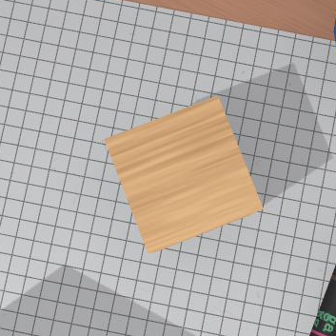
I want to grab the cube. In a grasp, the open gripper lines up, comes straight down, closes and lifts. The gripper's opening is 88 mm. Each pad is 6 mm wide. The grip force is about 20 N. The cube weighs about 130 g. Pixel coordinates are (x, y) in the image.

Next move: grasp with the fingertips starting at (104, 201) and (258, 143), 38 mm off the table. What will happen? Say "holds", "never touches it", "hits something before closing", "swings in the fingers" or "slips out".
holds
